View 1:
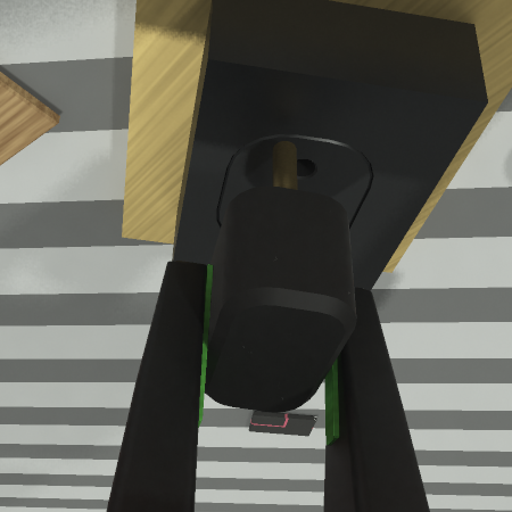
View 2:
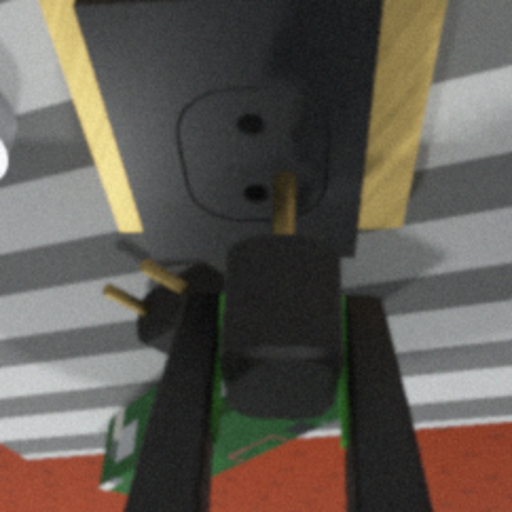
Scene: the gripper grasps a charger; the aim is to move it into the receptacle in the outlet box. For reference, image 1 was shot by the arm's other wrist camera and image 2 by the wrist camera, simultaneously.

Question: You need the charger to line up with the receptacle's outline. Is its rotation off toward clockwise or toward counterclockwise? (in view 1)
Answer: It's off toward clockwise.

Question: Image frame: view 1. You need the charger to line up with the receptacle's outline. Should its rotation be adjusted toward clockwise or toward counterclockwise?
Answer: It should be adjusted toward counterclockwise.

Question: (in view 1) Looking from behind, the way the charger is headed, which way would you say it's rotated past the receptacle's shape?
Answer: Clockwise.

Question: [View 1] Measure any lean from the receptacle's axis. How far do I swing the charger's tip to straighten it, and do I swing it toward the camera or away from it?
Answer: 6°, toward the camera

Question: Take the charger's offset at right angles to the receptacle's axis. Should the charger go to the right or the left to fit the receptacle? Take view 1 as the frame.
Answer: It should go to the right.

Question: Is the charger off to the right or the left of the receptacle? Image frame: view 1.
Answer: It's off to the left.

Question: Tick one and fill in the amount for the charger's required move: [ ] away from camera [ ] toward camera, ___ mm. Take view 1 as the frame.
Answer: Away from camera, 9.5 mm

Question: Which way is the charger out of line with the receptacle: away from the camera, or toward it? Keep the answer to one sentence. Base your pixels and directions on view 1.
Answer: It is out of line toward the camera.
